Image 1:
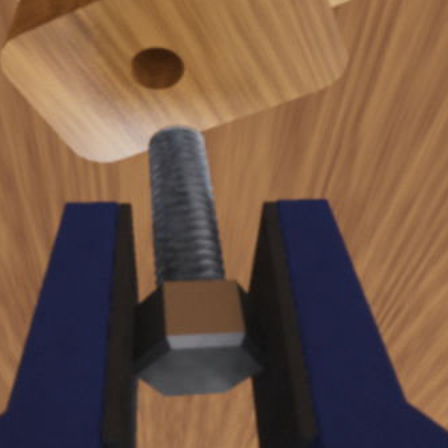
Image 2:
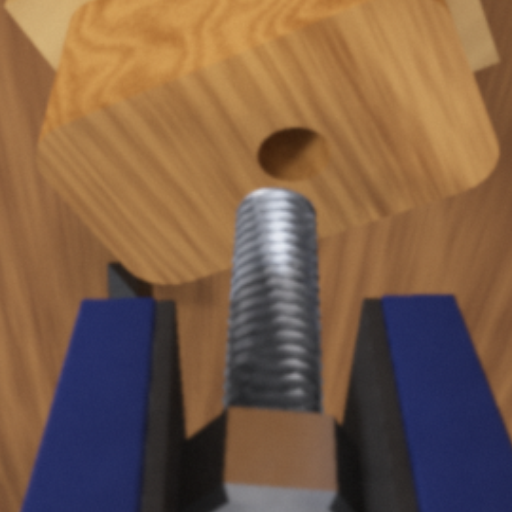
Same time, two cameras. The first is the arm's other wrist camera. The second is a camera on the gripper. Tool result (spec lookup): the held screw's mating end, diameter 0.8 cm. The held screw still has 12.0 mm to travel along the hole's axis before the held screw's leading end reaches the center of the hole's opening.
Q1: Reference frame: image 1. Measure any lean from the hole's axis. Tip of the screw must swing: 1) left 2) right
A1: 2
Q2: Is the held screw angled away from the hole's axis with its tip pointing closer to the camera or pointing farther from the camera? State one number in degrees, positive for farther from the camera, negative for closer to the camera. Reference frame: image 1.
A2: 0
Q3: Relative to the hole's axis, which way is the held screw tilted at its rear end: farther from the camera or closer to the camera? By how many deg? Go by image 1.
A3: 0°
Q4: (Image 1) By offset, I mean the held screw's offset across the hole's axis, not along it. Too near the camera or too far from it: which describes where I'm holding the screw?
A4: Too far from it.
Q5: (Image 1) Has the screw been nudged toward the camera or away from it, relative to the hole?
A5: Away from it
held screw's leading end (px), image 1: (176, 143)
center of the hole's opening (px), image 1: (156, 69)
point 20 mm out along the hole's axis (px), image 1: (155, 173)
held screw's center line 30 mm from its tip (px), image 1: (199, 368)
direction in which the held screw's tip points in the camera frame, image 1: [-0.09, -0.66, 0.75]
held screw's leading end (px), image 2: (276, 213)
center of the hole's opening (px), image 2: (294, 155)
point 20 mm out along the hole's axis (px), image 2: (308, 303)
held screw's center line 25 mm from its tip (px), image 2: (272, 464)
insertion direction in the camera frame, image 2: [-0.02, -0.66, 0.75]
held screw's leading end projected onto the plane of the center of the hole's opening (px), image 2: (270, 132)
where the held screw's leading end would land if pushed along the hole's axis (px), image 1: (174, 86)
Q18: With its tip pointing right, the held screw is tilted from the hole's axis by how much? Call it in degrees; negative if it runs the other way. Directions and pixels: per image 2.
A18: +4
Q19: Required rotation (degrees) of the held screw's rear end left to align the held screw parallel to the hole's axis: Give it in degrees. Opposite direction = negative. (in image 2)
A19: -4
